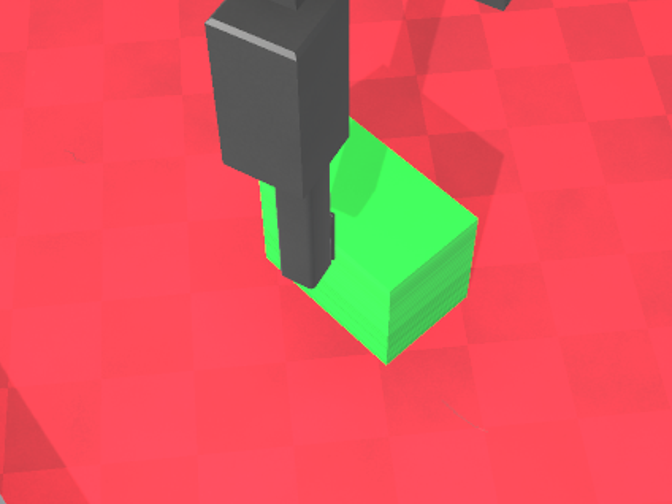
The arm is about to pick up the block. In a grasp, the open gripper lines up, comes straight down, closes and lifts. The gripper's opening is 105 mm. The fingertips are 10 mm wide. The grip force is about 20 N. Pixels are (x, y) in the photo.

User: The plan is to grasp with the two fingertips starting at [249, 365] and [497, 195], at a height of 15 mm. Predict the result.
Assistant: It's held firmly, and lifts cleanly.
